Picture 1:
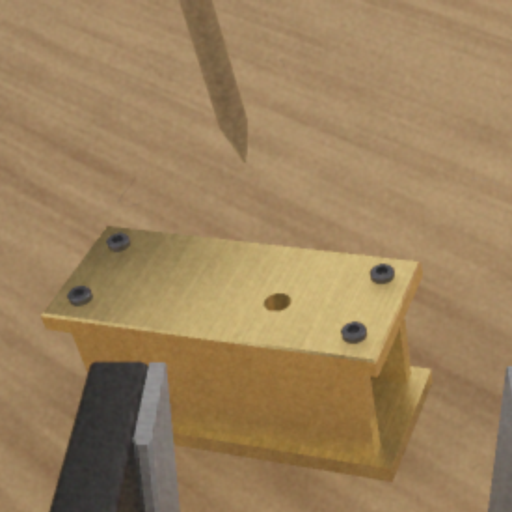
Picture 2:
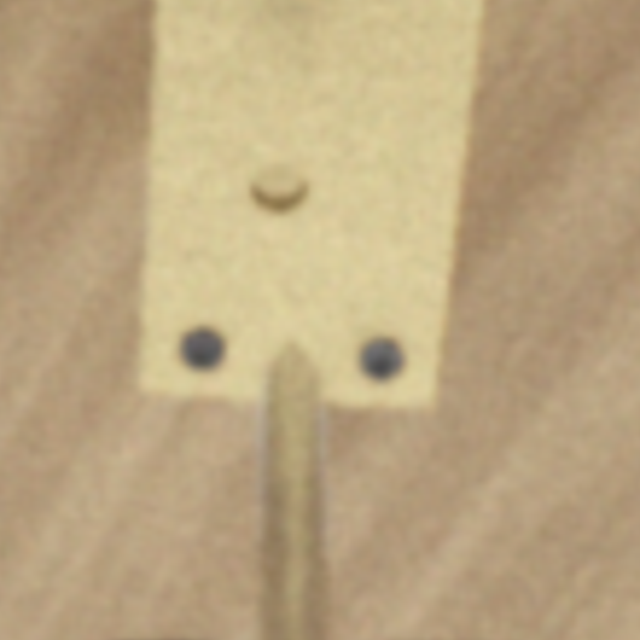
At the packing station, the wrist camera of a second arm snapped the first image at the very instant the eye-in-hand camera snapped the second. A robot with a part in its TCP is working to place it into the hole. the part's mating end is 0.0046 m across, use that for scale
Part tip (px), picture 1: (244, 161)
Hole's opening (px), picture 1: (277, 302)
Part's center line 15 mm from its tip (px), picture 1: (217, 72)
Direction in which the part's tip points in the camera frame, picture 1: [0.18, 0.66, 0.73]
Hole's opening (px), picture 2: (279, 188)
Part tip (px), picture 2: (291, 342)
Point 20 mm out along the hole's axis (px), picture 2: (278, 303)
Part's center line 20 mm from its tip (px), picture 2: (292, 469)
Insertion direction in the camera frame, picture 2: [-0.04, -0.70, 0.71]
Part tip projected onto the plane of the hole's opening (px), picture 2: (290, 180)
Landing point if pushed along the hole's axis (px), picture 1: (274, 298)

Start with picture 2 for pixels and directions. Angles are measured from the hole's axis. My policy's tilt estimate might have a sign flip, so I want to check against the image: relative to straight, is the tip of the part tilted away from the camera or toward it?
The tip is tilted away from the camera.

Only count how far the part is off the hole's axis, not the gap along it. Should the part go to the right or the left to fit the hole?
It should go to the left.

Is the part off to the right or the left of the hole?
It's off to the right.

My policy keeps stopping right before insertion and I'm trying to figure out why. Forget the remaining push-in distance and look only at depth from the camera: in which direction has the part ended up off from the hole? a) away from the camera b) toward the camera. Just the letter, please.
b

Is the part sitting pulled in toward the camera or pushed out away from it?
Pulled in toward the camera, 0.8 mm.

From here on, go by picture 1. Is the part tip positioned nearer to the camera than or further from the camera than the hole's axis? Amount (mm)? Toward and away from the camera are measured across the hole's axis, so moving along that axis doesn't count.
1.2 mm further

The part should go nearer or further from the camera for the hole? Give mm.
Nearer, 1.2 mm.
